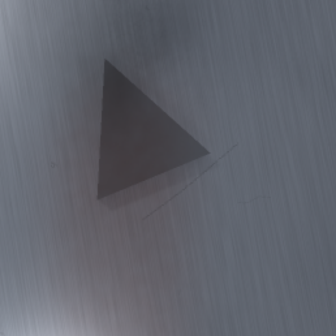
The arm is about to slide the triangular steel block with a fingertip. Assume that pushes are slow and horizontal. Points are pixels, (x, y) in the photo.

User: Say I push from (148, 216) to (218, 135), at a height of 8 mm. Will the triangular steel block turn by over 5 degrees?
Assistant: Yes.
